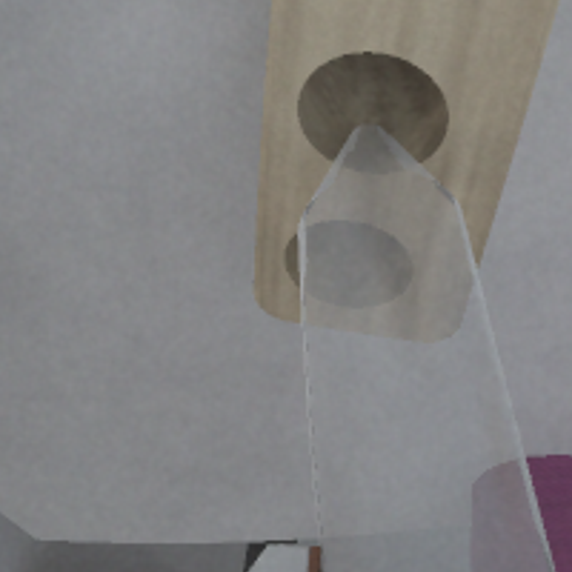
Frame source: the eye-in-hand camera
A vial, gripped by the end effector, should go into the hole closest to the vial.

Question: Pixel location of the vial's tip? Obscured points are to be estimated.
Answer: (368, 138)
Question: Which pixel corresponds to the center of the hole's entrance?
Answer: (372, 116)
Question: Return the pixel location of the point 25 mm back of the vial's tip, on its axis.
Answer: (381, 230)
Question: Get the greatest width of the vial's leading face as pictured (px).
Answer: 37
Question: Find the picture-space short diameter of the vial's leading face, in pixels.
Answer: 28
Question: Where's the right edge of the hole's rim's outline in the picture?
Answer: (447, 128)
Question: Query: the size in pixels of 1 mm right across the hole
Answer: 5.3
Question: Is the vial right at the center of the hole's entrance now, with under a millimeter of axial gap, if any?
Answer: Yes
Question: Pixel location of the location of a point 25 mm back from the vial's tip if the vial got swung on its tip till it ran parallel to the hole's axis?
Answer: (353, 229)
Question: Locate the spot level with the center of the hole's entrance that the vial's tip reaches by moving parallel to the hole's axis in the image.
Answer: (368, 135)
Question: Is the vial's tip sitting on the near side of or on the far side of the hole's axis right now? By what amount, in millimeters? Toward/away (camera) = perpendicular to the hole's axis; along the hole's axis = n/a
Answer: 4.8 mm to the far side
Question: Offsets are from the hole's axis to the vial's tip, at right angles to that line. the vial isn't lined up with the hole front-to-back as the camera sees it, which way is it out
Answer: back, away from the camera
